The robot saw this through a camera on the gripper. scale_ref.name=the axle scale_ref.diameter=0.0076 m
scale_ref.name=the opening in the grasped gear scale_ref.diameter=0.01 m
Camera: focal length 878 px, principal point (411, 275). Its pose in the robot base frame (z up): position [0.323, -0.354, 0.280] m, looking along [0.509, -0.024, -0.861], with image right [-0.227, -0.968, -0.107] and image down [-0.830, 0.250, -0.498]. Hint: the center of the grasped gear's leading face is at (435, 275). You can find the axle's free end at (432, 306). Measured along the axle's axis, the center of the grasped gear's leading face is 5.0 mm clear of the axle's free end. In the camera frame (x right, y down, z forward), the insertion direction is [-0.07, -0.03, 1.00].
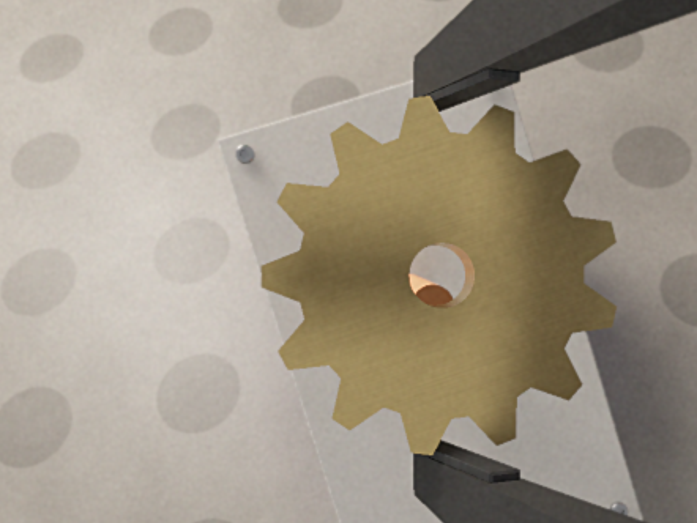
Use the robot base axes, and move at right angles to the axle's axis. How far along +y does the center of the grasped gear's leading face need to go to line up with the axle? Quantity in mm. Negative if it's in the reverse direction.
1
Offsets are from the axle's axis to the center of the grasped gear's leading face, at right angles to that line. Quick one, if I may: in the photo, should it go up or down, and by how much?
Down, 5 mm
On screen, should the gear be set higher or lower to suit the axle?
lower
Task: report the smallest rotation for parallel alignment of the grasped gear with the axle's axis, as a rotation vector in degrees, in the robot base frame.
[0, -2, 0]
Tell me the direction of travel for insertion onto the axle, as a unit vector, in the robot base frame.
[0.55, 0.03, -0.84]
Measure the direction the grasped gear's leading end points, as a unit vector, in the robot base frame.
[0.52, 0.03, -0.85]
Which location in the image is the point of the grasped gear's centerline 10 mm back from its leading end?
(440, 275)
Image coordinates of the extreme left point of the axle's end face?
(411, 306)
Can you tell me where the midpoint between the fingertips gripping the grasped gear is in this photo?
(424, 275)
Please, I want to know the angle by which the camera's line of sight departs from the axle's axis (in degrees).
6 deg
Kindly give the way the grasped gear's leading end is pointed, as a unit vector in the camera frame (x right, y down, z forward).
[-0.05, 0.00, 1.00]
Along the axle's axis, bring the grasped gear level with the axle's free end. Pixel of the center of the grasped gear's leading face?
(432, 274)
